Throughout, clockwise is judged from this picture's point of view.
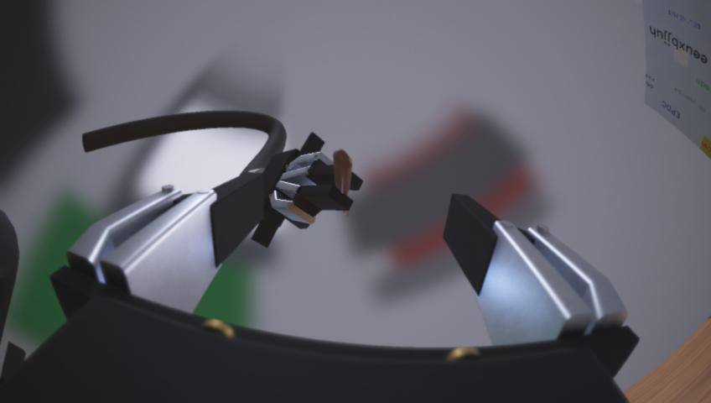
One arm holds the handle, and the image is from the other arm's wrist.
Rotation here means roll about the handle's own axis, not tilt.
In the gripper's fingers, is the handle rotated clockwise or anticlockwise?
Clockwise
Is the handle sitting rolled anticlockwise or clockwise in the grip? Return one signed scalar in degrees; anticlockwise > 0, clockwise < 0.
-29
